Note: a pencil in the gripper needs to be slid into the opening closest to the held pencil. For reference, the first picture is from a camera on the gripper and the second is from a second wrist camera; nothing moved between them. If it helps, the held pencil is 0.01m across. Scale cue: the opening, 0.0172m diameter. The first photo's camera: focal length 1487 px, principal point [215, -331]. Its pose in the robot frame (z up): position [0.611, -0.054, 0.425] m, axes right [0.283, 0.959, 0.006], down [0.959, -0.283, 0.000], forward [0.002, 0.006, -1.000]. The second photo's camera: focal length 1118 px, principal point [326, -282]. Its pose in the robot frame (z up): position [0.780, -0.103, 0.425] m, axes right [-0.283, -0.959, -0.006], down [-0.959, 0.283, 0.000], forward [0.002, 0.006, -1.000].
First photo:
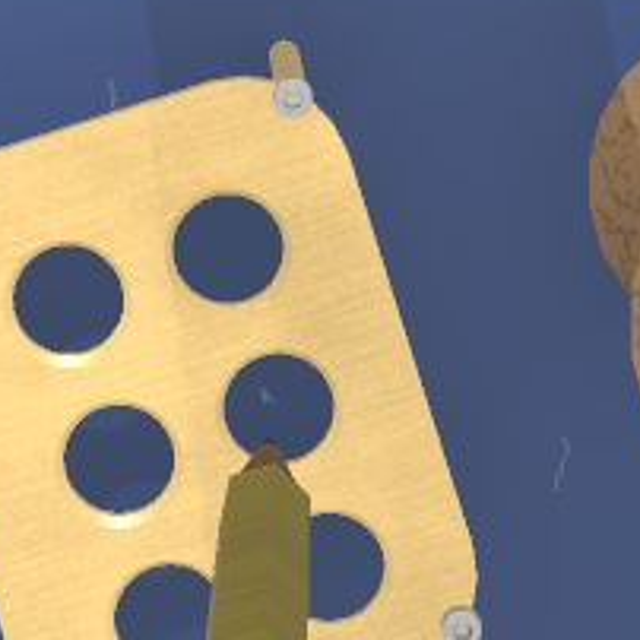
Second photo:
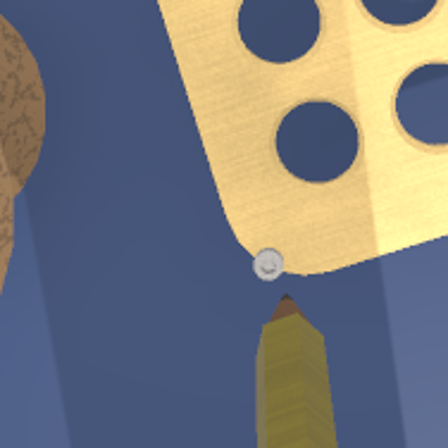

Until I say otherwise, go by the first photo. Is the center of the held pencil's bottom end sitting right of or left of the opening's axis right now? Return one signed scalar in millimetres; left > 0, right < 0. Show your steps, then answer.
Leading end at [269, 441], opening at [228, 252]
Gap along the axis ≈ 57.9 mm
Pushed straight in, it lands at [253, 245]
Its miss has a component of 25.7 px right
Scale that way ≈ 6.52 px/mm
Offset = 25.7 / 6.52 = 3.9 mm
Final answer: -3.9
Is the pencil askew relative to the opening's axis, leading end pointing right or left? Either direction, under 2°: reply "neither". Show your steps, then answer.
Leading end at [269, 441]
30 mm back along its center line: [258, 605]
If it were straight, that would be at [282, 606]
The difference has a component of 24.7 px left
At about 10.6 px/mm, that's 24.7 / 10.6 = 2.3 mm
Its rear end leans asin(2.3 / 30) = 4° that way, so its leading end points right
Final answer: right
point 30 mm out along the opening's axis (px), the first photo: [231, 340]
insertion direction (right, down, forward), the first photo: [-0.01, 0.00, 1.00]
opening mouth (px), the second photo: [317, 144]
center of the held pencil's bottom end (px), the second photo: [286, 296]
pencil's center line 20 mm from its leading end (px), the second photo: [291, 373]
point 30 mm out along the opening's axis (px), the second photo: [314, 209]
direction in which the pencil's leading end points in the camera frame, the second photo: [-0.07, 0.00, 1.00]
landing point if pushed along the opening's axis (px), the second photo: [298, 149]
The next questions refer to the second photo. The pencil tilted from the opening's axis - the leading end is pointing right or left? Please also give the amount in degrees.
4° left
